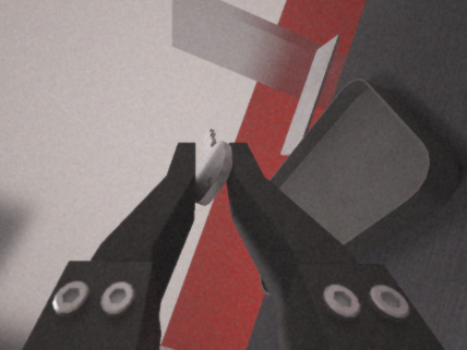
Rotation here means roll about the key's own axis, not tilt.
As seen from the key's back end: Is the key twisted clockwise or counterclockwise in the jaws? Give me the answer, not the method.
clockwise
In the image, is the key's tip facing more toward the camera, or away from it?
away
